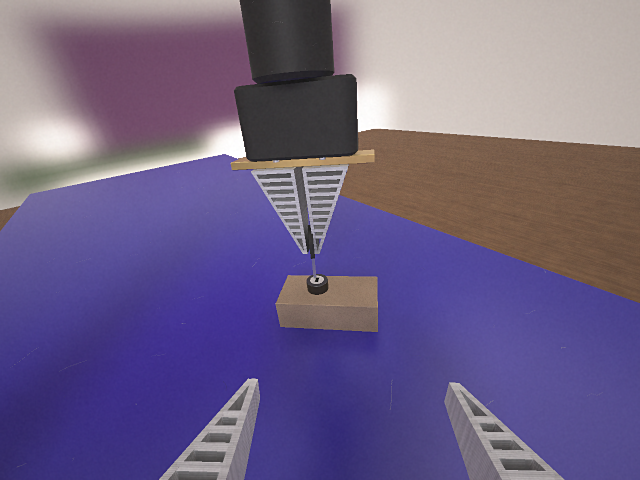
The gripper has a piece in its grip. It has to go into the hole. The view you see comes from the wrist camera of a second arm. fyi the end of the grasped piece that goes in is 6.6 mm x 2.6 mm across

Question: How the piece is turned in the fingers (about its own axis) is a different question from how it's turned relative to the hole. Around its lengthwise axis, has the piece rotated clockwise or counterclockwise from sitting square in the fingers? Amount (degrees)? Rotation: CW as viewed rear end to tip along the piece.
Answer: Unclear from this view: somewhere between 29.0 degrees clockwise and 26.0 degrees counterclockwise. A closer look or another angle would help.
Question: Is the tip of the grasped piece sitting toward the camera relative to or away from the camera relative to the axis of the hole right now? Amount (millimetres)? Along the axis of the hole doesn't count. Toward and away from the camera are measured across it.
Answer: away, 0.5 mm
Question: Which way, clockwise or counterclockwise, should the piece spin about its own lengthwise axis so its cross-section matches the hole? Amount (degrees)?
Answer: Unclear from this view: somewhere between 36.0 degrees clockwise and 19.0 degrees counterclockwise. A closer look or another angle would help.
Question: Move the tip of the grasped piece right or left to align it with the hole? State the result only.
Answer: right
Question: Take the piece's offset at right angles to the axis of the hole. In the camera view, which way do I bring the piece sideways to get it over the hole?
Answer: To the right
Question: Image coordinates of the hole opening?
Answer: (317, 279)
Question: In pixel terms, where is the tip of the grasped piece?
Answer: (315, 277)
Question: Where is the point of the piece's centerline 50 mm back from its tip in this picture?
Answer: (310, 229)
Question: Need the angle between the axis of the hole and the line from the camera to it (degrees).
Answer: 54.1 degrees
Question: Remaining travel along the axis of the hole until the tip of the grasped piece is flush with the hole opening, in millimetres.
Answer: 2.4 mm
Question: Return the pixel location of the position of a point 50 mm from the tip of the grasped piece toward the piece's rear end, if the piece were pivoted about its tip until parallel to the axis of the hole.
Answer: (308, 228)
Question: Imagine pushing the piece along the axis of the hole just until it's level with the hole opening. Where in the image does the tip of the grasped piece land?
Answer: (315, 279)
